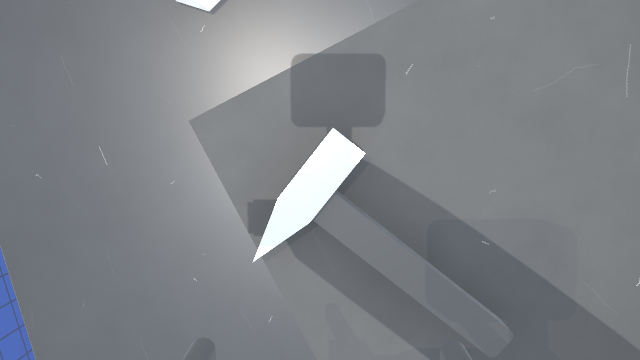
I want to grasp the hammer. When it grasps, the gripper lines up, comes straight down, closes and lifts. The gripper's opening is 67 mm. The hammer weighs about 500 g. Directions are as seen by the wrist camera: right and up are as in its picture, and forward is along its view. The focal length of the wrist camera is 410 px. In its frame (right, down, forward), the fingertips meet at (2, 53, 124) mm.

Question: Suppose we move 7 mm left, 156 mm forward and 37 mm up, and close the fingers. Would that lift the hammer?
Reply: Yes

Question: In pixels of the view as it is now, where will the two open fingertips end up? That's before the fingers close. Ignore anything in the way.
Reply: (264, 203) and (362, 203)
